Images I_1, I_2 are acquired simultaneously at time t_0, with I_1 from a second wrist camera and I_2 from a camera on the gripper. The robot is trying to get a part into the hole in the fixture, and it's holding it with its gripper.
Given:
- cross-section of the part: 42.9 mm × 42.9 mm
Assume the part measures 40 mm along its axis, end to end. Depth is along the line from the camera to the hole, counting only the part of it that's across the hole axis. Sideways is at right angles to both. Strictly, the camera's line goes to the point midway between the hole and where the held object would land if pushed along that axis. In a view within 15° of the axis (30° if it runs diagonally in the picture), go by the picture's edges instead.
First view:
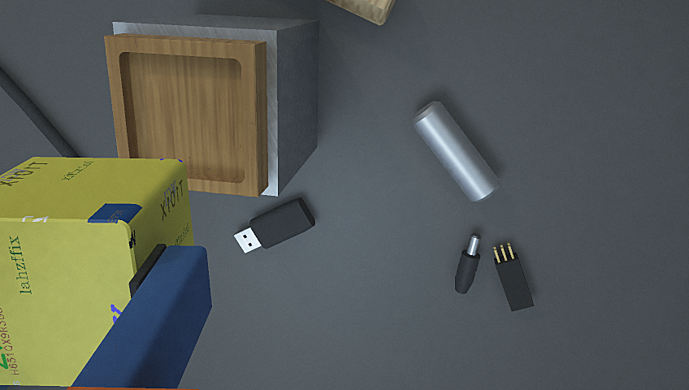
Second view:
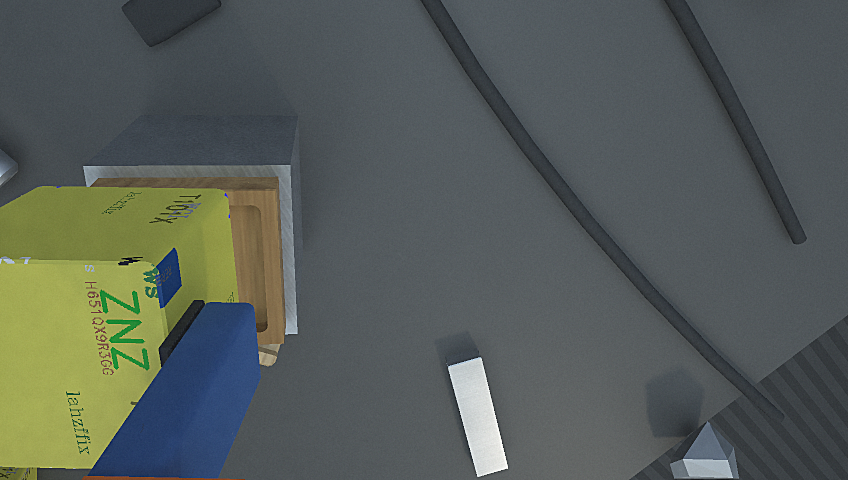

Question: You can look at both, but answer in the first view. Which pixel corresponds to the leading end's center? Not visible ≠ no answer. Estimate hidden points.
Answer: (118,228)

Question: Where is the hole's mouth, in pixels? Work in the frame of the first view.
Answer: (182,119)

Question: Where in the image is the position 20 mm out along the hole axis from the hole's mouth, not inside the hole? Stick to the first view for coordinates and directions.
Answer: (154,133)

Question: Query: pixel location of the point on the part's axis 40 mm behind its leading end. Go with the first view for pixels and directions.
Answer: (44,308)

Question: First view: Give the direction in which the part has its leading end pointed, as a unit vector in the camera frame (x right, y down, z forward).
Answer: [0.02, -0.37, 0.93]

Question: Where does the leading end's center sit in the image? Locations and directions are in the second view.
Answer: (144,275)

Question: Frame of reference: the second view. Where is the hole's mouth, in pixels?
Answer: (191,273)

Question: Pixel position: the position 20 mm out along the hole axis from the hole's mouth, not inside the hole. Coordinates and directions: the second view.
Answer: (178,304)

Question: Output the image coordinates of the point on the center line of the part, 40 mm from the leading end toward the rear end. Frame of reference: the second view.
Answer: (52,371)

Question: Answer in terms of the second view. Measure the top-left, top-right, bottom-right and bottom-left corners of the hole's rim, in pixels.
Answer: (105,207), (260,205), (268,332), (126,337)

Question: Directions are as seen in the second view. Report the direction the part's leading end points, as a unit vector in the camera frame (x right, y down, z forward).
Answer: [0.02, -0.37, 0.93]

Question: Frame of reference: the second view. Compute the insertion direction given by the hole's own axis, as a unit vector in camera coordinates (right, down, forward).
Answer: [-0.14, -0.39, 0.91]

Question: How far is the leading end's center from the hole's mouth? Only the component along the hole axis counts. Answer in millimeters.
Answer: 45.8 mm

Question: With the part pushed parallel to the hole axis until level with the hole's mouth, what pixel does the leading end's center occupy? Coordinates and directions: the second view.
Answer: (182,206)

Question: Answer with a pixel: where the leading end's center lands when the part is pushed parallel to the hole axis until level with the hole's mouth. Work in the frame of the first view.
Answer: (188,177)

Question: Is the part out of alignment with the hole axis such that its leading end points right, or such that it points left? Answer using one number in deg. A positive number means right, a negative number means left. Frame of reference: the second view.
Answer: +8

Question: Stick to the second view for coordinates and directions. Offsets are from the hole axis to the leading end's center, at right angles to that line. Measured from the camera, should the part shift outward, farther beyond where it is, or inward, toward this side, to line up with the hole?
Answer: Outward

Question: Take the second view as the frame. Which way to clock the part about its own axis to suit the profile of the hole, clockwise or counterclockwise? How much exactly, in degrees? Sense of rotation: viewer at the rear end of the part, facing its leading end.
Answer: Clockwise, 1°
